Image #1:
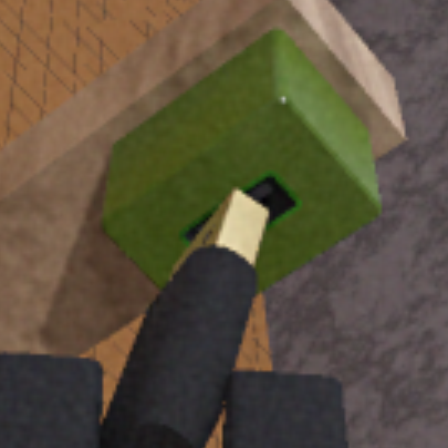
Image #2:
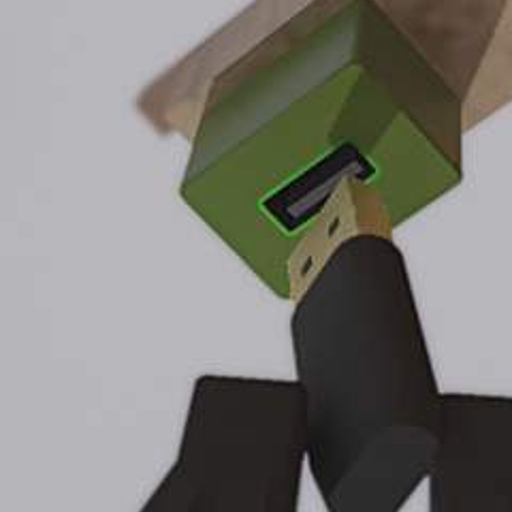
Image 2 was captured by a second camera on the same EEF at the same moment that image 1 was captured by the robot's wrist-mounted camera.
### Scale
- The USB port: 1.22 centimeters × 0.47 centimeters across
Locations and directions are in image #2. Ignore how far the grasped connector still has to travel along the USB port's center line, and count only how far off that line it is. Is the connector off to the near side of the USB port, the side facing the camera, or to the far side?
far
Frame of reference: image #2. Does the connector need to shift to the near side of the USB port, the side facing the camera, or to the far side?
near
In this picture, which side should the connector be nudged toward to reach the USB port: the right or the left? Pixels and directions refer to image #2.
It should be nudged toward the left.
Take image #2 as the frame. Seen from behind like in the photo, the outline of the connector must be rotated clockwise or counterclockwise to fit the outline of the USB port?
clockwise
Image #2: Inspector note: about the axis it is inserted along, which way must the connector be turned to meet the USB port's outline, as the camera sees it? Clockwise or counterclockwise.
clockwise
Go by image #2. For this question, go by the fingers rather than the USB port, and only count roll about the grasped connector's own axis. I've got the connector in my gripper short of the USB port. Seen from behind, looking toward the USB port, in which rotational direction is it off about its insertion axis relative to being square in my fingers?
Clockwise
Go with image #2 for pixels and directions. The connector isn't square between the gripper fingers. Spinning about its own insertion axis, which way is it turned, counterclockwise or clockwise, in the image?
clockwise
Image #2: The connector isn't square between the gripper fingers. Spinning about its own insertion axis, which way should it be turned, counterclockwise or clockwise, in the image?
counterclockwise
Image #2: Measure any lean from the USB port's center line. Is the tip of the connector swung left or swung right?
It's swung left.
